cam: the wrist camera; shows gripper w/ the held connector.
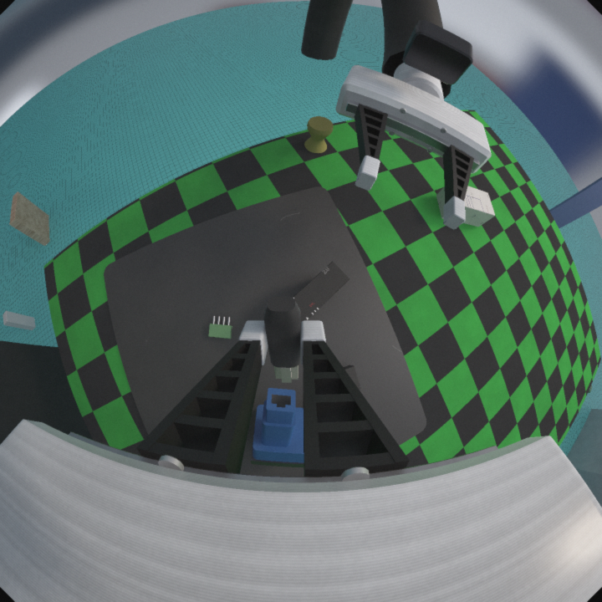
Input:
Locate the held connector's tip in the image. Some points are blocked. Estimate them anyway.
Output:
[287, 373]

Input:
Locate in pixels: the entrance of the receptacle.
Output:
[281, 399]

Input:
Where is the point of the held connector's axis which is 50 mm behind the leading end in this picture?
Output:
[281, 307]

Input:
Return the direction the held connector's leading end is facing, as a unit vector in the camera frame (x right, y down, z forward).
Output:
[0.00, 0.72, 0.69]

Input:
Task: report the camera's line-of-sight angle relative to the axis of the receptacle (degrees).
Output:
34.5 degrees

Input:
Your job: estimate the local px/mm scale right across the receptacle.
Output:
1.6

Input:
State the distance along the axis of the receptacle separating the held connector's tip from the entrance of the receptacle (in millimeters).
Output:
26.9 mm

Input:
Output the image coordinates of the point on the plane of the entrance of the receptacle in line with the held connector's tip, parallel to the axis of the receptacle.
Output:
[282, 401]

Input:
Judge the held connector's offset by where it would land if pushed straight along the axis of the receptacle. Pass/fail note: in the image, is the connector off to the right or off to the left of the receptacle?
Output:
Off to the right

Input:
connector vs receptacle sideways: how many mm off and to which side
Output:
1.0 mm, right

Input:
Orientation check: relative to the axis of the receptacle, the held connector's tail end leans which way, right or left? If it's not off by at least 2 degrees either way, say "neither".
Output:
Left

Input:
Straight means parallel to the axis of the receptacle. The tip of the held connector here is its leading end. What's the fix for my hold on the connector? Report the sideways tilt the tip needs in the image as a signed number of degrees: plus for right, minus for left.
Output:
-7.0°

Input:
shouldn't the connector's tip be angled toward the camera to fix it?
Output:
yes
